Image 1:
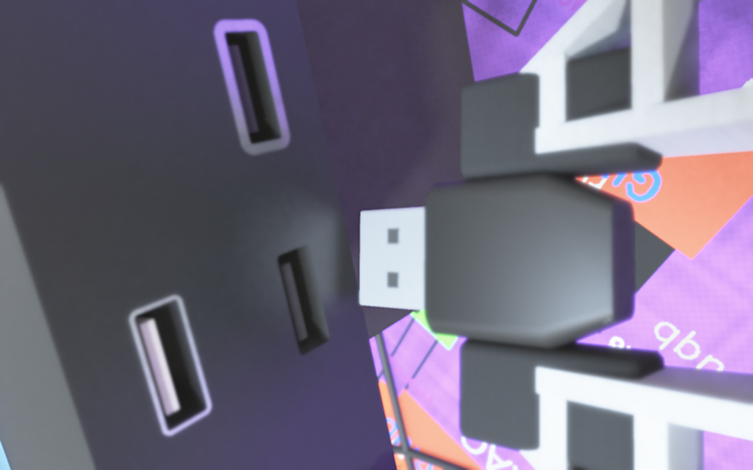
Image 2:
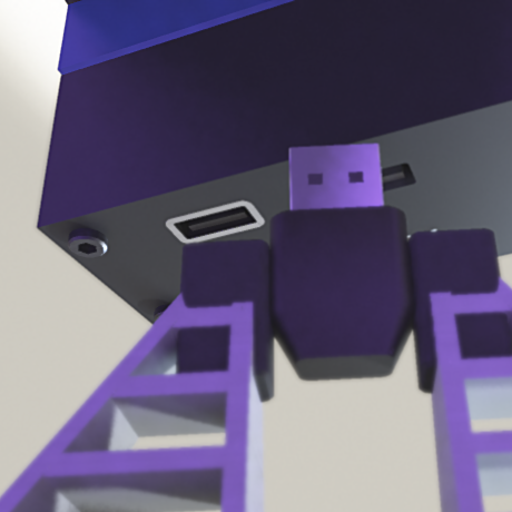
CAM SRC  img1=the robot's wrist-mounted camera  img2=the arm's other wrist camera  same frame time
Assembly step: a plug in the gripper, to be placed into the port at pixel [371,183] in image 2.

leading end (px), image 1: (370, 257)
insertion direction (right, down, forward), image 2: [-0.05, -0.88, 0.47]
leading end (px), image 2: (334, 155)
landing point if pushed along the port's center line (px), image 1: (358, 257)

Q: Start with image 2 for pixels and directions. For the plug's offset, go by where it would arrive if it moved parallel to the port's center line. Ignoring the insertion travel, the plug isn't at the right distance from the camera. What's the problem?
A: It's too close to the camera.
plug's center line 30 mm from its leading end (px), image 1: (602, 260)
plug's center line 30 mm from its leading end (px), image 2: (344, 352)

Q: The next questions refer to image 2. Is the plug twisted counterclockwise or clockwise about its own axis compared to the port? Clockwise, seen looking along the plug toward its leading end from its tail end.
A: clockwise

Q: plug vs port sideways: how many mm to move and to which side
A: 4.9 mm, right

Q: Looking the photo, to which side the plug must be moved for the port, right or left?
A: Right
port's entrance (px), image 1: (304, 299)
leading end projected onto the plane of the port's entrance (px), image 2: (333, 142)
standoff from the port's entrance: 2.3 mm
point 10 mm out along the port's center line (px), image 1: (365, 305)
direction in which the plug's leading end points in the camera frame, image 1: [-0.75, 0.02, 0.67]
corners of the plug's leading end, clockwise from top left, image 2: (289, 146), (379, 142), (378, 164), (291, 168)
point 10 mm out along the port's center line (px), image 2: (375, 239)
